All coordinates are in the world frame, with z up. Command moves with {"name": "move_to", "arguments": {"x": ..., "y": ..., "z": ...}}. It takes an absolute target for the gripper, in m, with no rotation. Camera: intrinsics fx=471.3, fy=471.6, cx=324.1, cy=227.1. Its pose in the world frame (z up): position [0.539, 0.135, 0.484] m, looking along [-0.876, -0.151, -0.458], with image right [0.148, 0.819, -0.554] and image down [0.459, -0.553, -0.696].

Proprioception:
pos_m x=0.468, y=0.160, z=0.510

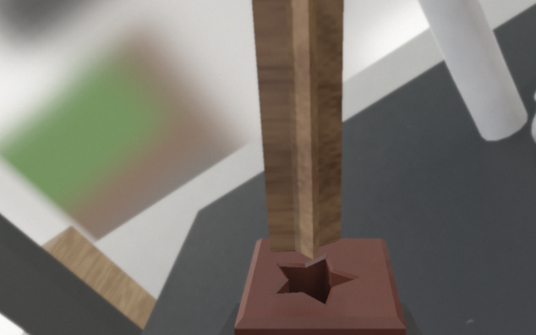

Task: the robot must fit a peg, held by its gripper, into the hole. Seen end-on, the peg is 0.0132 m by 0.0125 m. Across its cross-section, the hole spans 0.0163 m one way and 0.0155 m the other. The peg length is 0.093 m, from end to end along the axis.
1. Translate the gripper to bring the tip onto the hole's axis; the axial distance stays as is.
{"name": "move_to", "arguments": {"x": 0.465, "y": 0.162, "z": 0.509}}

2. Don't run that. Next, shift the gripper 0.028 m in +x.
{"name": "move_to", "arguments": {"x": 0.496, "y": 0.160, "z": 0.510}}
